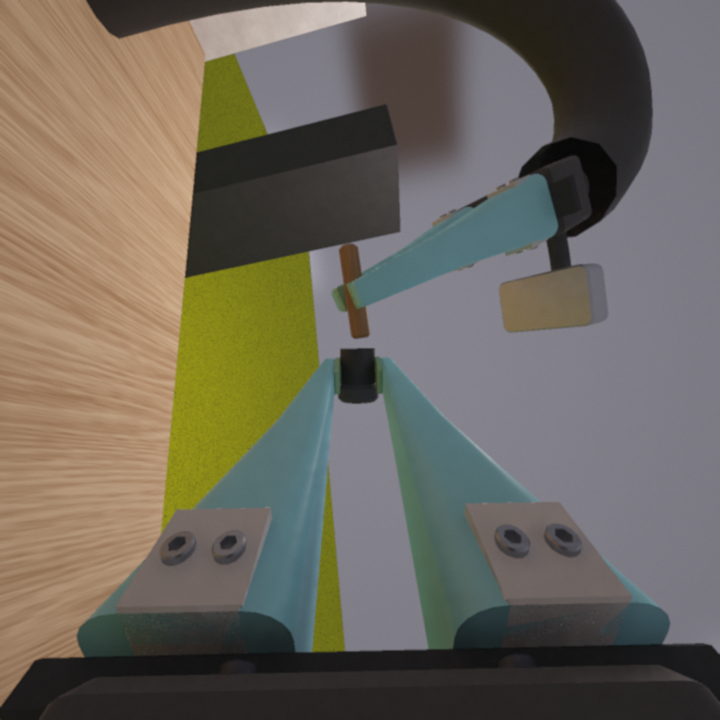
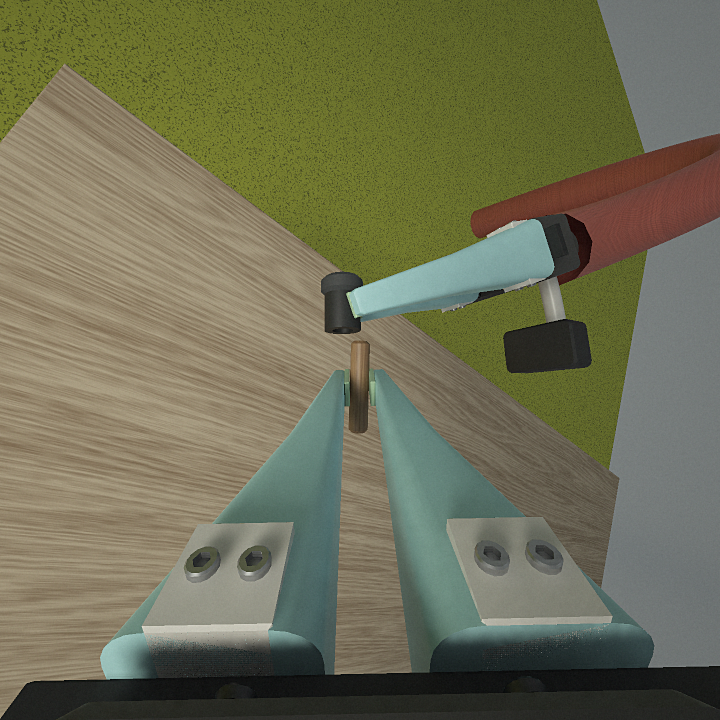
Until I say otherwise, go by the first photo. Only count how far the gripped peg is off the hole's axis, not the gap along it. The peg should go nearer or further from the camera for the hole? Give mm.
Further, 8.9 mm.
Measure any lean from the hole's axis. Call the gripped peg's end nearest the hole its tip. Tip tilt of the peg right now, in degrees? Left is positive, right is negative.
-7°
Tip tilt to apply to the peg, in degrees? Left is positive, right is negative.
+7°
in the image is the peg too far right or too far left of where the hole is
too far right
